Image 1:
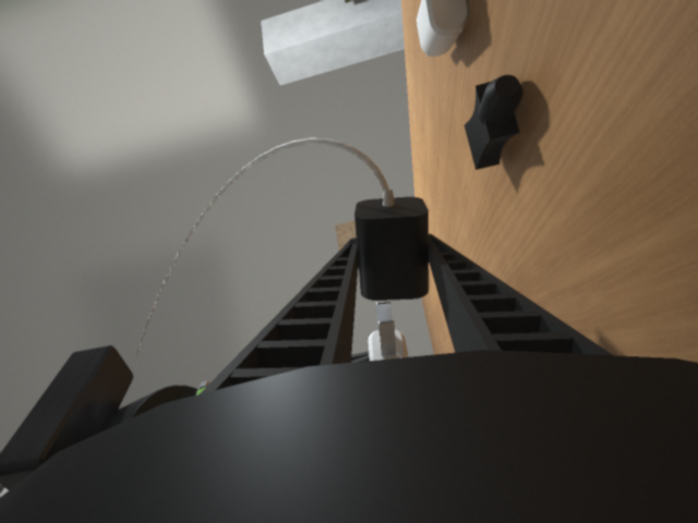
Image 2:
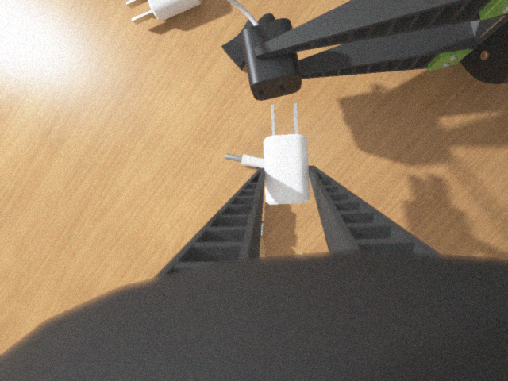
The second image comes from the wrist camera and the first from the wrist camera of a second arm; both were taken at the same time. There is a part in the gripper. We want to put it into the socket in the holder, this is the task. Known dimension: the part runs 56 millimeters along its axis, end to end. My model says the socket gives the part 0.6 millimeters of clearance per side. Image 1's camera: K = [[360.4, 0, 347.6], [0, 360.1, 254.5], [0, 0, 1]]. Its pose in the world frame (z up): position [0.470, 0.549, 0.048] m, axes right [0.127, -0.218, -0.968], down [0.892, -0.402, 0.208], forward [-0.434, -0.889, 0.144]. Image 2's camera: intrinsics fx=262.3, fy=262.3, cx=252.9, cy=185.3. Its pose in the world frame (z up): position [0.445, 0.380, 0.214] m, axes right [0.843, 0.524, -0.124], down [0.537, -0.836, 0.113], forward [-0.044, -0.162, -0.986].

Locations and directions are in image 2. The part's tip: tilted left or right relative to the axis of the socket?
Right
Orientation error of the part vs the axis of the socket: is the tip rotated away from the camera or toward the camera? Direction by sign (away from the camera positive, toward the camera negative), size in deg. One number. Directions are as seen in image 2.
-1
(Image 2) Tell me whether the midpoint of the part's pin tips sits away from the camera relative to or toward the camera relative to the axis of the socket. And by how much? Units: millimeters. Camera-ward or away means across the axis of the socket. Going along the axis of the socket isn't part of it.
Toward, 4 mm
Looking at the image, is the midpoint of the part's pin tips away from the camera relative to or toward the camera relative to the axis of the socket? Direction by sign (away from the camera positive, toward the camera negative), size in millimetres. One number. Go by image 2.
-4
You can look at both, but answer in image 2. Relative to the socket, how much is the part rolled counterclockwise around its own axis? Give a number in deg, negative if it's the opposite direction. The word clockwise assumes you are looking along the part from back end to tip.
-3
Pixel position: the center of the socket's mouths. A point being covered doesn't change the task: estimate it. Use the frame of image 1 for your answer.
(392, 280)
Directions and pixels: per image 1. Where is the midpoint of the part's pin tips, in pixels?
(384, 311)
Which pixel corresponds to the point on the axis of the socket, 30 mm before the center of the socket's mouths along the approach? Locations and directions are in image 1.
(394, 340)
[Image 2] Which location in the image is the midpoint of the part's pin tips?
(283, 104)
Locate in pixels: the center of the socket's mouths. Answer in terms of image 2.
(271, 90)
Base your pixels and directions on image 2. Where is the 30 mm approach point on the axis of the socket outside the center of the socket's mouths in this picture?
(280, 139)
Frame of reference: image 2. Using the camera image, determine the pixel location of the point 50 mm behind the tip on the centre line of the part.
(287, 193)
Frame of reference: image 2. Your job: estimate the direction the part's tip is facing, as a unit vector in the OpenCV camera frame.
[-0.04, -1.00, 0.04]
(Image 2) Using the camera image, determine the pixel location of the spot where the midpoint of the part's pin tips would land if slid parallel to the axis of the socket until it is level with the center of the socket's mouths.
(279, 85)
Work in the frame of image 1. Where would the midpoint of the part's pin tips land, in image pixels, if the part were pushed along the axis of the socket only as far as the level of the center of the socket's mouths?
(383, 286)
